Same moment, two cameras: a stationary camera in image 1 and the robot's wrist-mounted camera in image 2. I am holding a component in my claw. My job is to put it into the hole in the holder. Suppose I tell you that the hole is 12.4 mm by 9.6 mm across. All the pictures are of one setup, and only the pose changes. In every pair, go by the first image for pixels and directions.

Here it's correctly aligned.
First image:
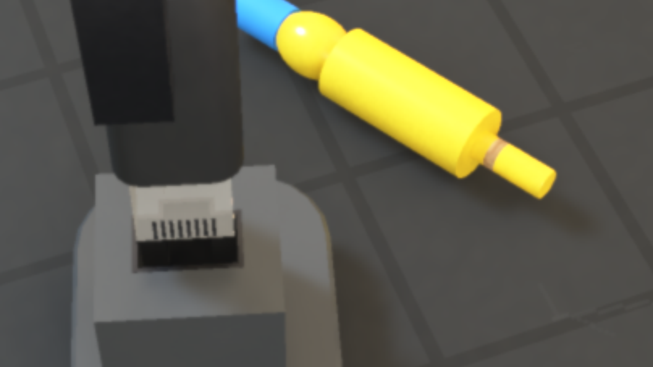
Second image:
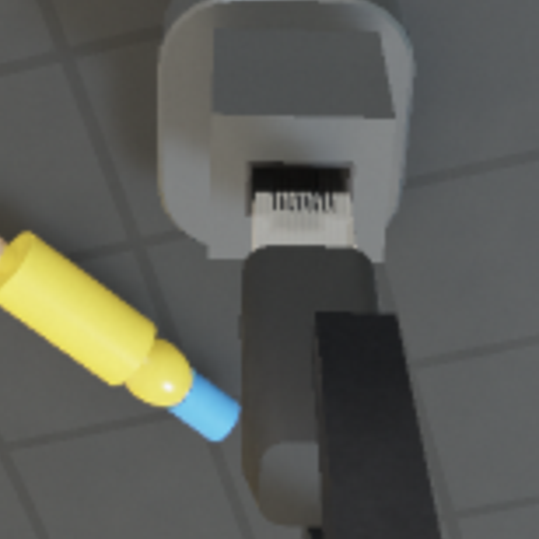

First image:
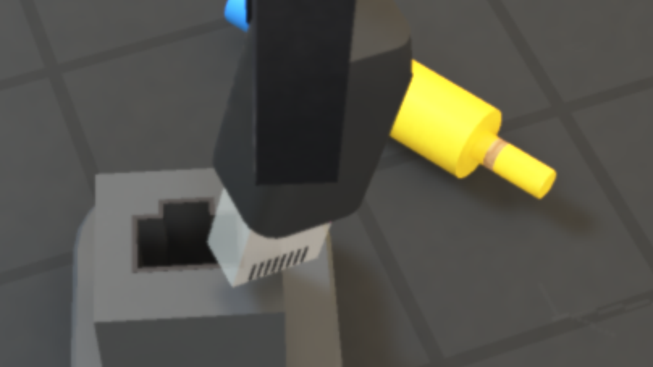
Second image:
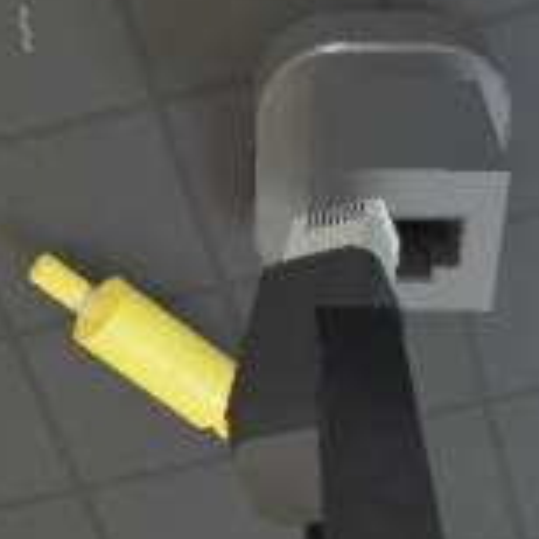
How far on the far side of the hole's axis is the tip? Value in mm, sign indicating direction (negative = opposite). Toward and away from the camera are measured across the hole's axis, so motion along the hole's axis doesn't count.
-5
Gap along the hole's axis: 4 mm

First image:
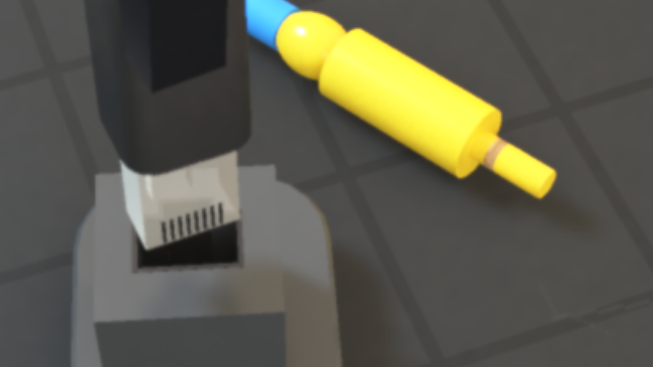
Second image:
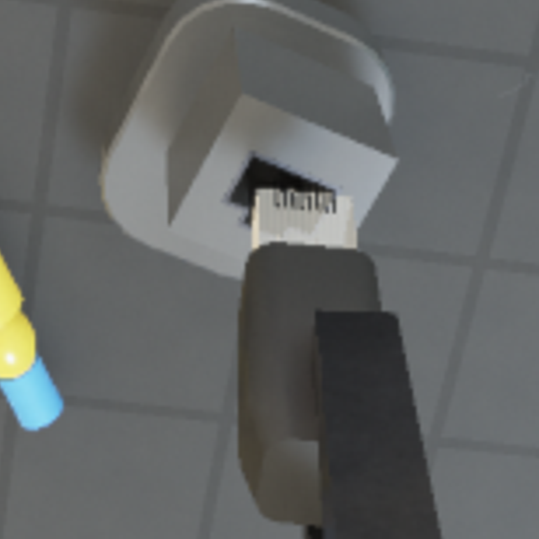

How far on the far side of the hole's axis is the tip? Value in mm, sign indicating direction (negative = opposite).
-3
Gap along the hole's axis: 10 mm
